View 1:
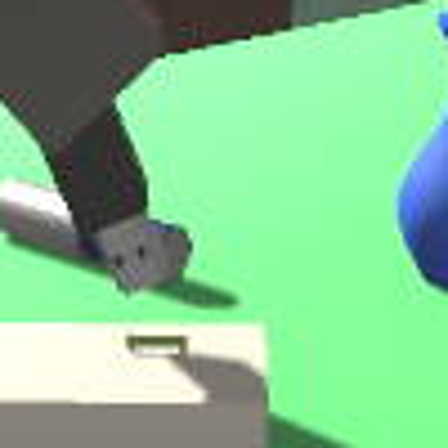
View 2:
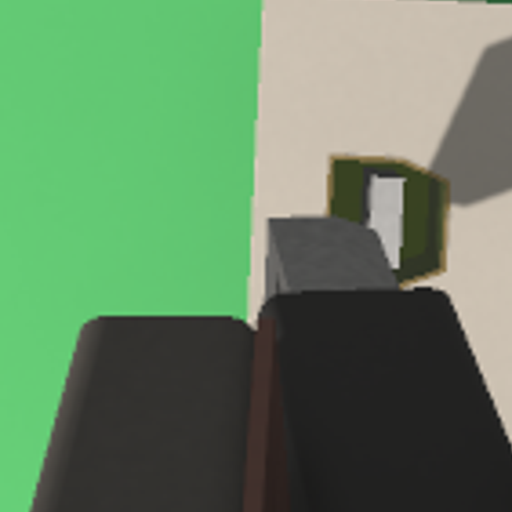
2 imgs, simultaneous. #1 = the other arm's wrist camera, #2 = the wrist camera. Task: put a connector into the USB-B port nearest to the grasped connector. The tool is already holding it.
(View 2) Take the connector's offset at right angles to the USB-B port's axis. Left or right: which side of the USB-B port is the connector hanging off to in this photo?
left
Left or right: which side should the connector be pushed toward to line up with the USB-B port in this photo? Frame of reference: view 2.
right
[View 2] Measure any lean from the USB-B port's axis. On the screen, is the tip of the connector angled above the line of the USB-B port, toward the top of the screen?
Yes
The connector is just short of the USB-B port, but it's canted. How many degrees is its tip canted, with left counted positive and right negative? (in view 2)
+7°
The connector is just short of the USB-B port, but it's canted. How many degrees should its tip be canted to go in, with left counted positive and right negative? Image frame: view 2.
-7°
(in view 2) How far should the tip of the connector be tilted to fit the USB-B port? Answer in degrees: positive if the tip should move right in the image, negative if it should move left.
+7°
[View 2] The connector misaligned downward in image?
Yes
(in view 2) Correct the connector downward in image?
No
